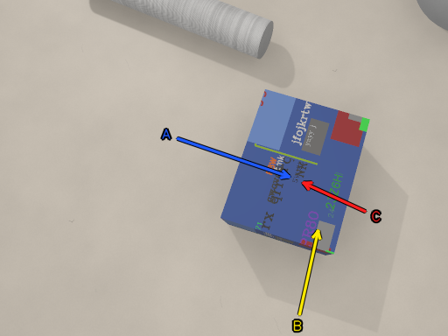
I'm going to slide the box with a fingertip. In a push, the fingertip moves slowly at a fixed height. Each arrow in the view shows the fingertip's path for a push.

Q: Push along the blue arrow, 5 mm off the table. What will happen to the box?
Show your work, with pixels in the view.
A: The push goes from [177, 138] to [288, 176].
In the view, it goes mostly right.
The center of mass is at [296, 174]. Projected to the push's height, it's at [295, 178].
The push's line passes through the center of mass.
Pushing right, through the center of mass, slides it with almost no turn.
Answer: It slides along with almost no turn.
